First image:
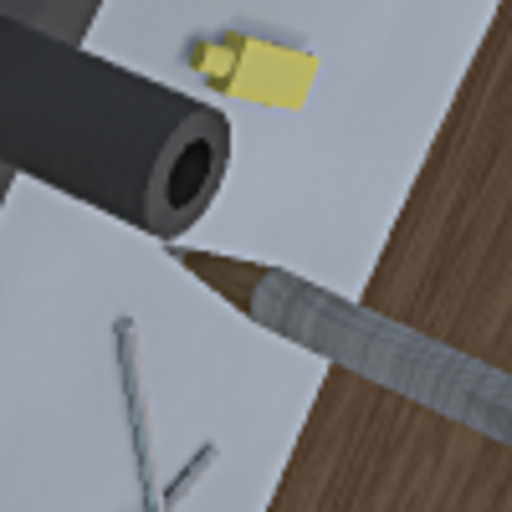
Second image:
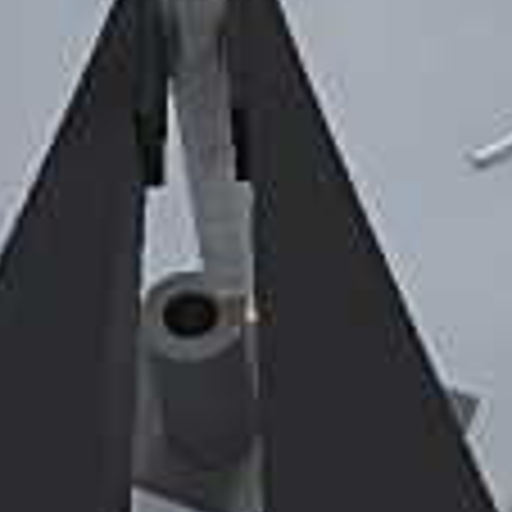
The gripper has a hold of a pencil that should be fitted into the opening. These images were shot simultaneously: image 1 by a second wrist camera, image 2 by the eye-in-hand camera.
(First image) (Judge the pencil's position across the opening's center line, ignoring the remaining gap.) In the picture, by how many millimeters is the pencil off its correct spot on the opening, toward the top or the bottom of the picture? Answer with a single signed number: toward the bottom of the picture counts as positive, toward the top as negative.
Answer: +8.2 mm
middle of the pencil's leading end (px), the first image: (162, 245)
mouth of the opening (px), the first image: (189, 173)
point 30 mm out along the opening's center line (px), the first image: (421, 279)
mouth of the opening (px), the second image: (191, 314)
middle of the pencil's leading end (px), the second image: (238, 333)
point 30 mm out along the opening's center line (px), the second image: (168, 190)
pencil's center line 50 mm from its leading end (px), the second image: (207, 106)
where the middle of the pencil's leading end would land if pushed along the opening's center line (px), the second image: (239, 338)
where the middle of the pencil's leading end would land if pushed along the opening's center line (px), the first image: (152, 240)

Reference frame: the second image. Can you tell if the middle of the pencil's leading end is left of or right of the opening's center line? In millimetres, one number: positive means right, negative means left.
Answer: 6.3

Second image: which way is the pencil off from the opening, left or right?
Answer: right
